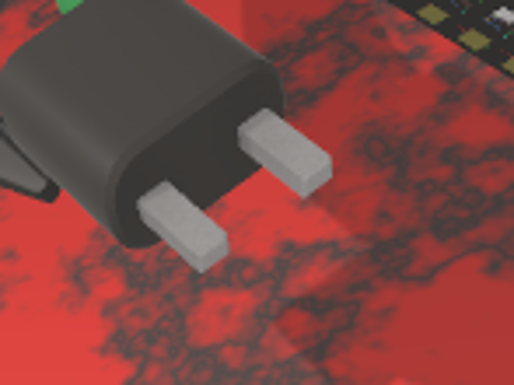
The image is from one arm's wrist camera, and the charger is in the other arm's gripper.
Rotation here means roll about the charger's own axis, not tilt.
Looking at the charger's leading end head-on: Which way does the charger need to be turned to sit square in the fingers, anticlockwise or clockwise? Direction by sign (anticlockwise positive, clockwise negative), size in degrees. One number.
29.4
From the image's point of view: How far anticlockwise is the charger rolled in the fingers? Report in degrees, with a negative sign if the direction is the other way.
-29.4
